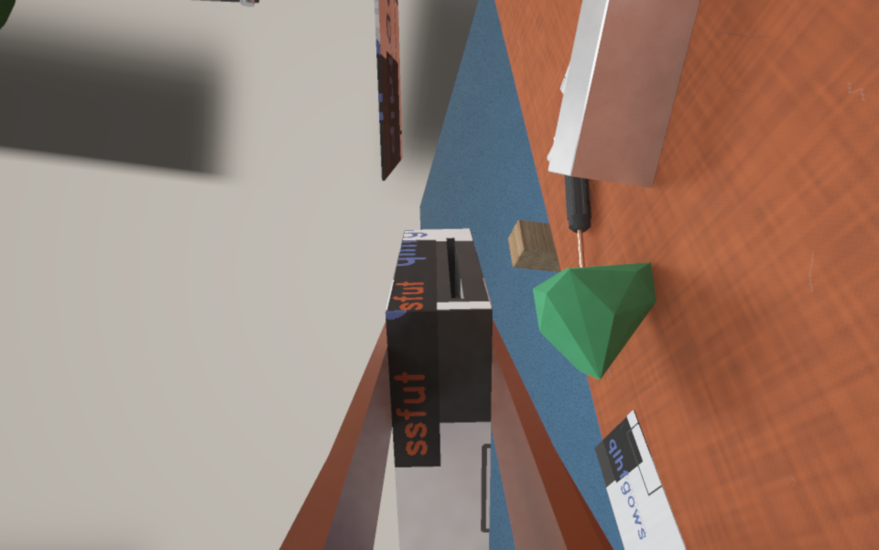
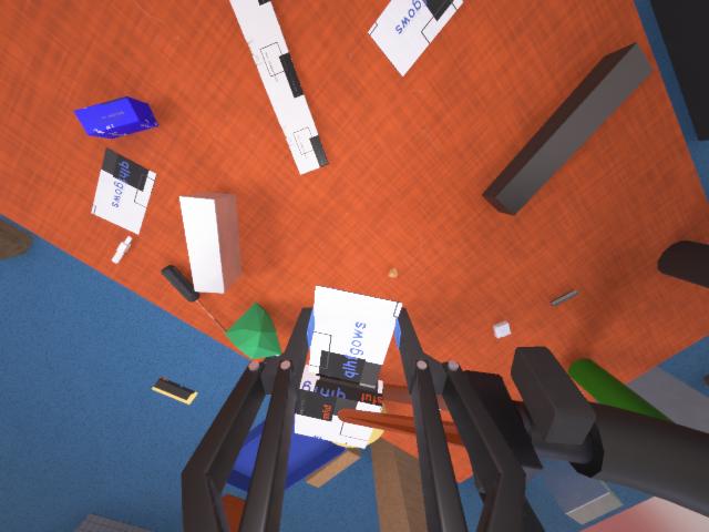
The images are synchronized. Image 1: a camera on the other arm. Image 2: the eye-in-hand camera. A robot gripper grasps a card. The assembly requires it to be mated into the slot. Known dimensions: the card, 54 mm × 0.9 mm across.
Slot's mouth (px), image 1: (453, 262)
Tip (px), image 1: (394, 167)
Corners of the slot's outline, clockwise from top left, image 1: (446, 237), (454, 237), (463, 298), (451, 298)
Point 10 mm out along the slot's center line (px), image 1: (452, 229)
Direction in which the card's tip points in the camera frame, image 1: [0.01, 0.95, 0.31]
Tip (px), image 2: (341, 378)
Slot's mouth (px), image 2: (345, 380)
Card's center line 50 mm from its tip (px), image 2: (350, 334)
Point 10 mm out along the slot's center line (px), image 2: (347, 374)
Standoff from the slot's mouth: 27.1 mm
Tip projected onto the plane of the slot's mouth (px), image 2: (337, 396)
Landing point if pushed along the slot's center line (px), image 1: (398, 259)

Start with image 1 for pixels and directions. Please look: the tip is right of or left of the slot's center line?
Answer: Left

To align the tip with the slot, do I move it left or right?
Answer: Right

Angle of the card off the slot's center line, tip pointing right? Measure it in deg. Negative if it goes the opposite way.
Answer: -1

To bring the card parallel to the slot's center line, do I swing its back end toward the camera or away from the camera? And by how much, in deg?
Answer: Toward, 1 degree

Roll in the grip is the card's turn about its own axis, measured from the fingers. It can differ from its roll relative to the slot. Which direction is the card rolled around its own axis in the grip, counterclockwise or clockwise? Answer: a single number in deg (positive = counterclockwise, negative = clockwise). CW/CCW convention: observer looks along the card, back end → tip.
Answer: -8

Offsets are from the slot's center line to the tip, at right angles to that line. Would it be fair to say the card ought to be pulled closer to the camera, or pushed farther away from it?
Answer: pulled

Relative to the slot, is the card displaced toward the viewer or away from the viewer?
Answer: Away from the viewer

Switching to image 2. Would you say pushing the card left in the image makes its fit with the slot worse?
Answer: Yes
